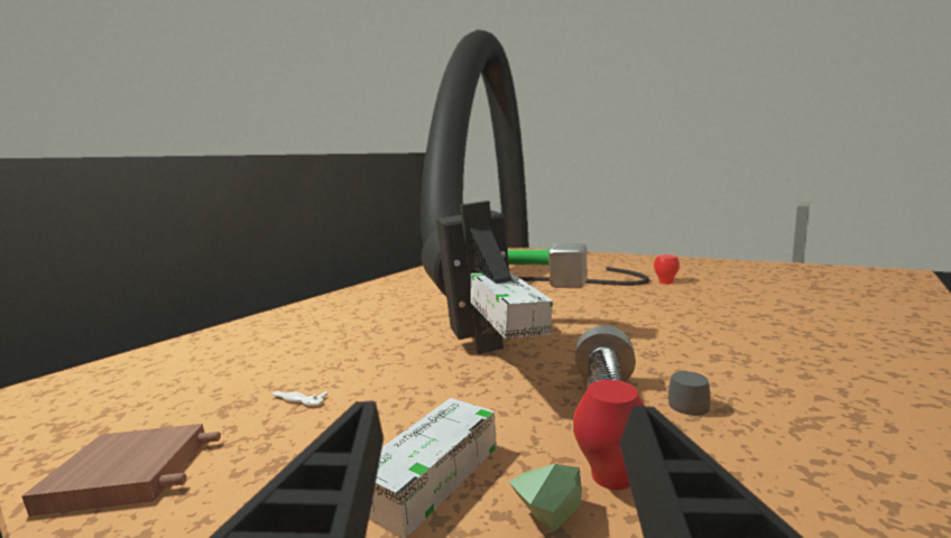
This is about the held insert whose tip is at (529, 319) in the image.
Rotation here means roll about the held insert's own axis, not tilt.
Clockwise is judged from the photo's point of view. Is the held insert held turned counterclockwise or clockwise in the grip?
Clockwise
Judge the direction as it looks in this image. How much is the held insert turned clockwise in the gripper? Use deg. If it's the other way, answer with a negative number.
8
